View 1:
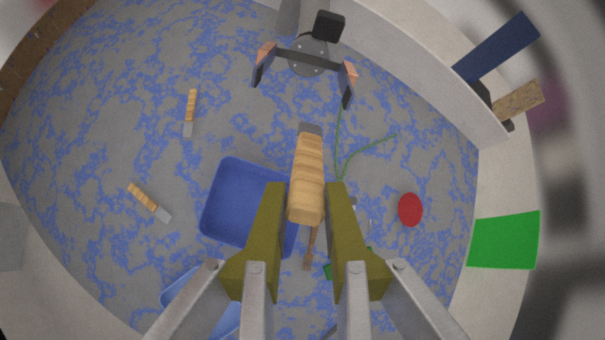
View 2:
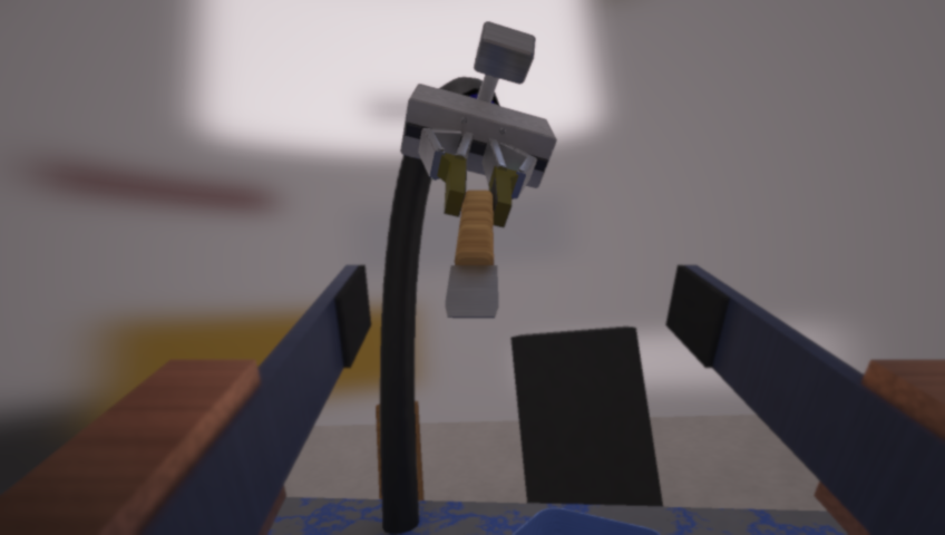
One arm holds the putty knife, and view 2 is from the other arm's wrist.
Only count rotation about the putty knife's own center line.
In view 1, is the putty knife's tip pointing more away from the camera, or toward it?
Away
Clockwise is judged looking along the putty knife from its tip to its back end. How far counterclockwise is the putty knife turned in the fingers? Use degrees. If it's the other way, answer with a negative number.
16
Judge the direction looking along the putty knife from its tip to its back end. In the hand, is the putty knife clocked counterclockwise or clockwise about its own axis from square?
Counterclockwise
